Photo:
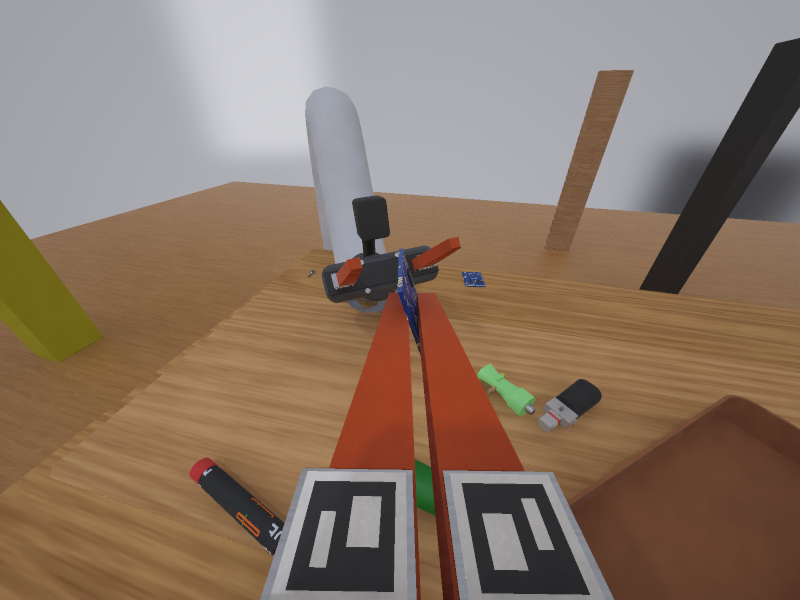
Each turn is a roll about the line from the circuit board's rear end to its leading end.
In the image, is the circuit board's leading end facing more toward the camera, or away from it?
away
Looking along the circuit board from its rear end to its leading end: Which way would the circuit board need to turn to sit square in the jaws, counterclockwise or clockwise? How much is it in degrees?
19° clockwise
